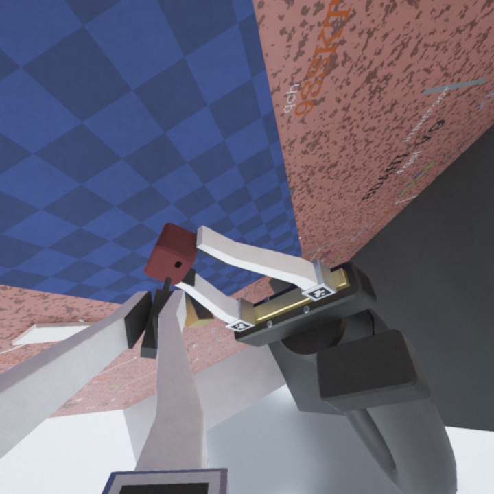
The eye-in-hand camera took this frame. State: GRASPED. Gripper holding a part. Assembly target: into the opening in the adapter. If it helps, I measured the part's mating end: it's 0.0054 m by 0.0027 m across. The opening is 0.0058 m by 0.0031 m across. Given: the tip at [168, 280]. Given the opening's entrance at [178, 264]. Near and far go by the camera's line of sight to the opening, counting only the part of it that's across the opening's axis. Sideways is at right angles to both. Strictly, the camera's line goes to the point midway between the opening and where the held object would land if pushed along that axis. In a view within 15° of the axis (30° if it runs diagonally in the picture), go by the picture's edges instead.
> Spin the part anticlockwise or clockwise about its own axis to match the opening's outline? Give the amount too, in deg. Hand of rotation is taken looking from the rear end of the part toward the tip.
Can't tell exactly from this view: probably between 37 degrees clockwise and 1 degree clockwise. I'd look again from closer, or from another side.

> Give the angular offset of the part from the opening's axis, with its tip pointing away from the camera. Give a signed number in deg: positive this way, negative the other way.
9

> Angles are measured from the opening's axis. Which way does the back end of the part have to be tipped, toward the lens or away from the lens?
Away from the lens

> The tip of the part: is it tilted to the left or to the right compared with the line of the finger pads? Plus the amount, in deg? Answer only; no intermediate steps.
0 degrees

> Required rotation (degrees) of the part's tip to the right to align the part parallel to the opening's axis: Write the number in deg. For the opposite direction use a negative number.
3

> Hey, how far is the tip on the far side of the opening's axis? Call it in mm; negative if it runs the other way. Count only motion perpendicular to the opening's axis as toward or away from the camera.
0.8

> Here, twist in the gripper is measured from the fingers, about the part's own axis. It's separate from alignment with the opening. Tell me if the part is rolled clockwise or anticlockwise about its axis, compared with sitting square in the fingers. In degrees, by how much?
Can't tell exactly from this view: probably between 45 degrees clockwise and 8 degrees clockwise. I'd look again from closer, or from another side.

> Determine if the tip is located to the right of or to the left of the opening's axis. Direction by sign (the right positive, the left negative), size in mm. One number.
-2.0

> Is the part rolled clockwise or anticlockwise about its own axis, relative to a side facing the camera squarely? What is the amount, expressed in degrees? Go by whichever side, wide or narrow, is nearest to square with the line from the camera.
Unclear from this view: probably between 14 degrees clockwise and 23 degrees anticlockwise. A closer look or another angle would help.
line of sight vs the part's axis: 49 degrees
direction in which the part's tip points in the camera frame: [-0.02, -0.64, 0.77]
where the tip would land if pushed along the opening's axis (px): [173, 264]
